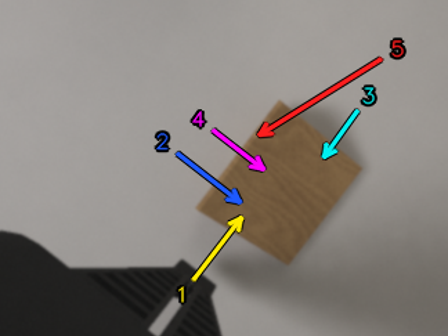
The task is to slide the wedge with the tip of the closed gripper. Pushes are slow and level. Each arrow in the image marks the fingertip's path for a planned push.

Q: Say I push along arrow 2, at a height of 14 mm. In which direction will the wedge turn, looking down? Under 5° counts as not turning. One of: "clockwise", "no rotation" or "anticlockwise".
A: anticlockwise
